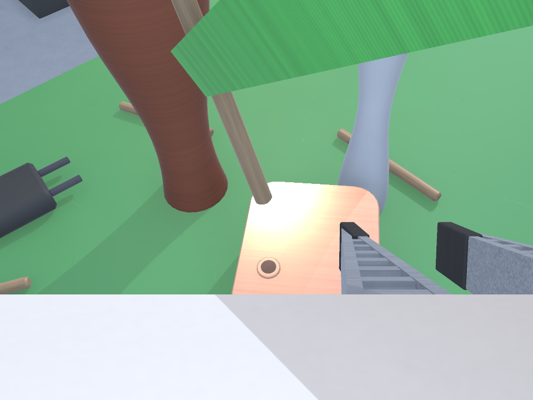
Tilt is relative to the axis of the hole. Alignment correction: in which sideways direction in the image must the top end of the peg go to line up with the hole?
Right

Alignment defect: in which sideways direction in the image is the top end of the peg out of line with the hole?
Left

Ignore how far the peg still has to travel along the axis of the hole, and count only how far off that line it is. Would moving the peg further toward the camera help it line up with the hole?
No

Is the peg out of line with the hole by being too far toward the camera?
Yes

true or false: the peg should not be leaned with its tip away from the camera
false

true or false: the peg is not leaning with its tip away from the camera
true

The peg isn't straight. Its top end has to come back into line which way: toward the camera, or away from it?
toward

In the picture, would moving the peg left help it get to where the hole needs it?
Yes

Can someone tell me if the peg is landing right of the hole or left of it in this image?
It's landing right of it.
